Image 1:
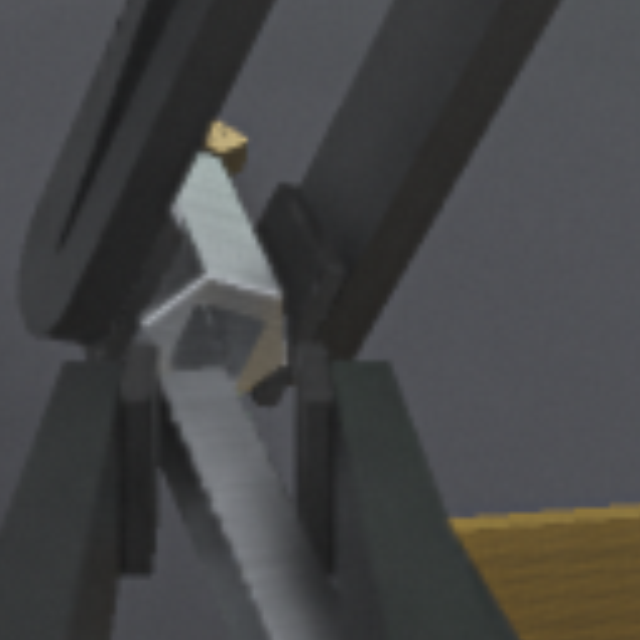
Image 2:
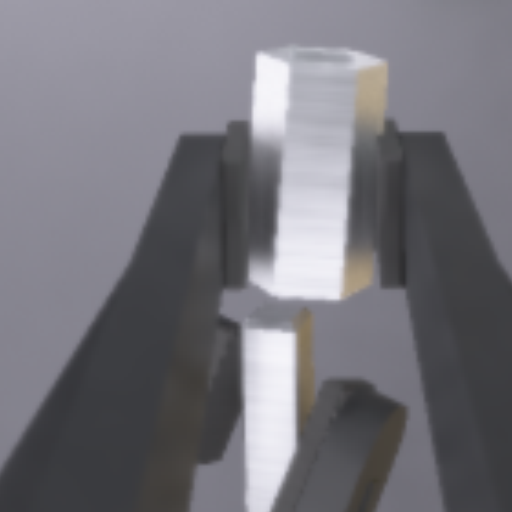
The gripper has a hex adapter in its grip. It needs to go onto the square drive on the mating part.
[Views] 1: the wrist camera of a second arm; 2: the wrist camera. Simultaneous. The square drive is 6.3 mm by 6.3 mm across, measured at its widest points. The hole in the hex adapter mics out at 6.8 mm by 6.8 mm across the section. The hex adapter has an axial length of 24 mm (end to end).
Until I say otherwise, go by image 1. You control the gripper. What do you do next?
Tilt the hex adapter's rear end 3.1° to the left and 4.6° nearer to the camera, pivoting on its leading end. Turn it 17.7° clockwise, as seen from its rear end. Move the hex adapter 4 mm to the left. Then push it straight on.
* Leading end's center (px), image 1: [216, 343]
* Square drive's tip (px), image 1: [183, 395]
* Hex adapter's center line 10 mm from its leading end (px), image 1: [192, 281]
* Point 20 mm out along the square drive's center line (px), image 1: [122, 261]
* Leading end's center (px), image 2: [306, 281]
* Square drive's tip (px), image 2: [276, 312]
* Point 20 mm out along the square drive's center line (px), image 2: [272, 132]
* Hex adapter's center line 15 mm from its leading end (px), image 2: [316, 143]
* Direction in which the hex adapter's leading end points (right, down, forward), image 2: [-0.07, 0.99, 0.07]
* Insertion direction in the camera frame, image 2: [0.03, 1.00, 0.09]
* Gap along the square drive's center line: 4 mm
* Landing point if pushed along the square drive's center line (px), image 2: [307, 321]
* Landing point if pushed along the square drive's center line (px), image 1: [232, 375]
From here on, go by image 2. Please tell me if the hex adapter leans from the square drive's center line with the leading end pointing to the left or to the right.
Left
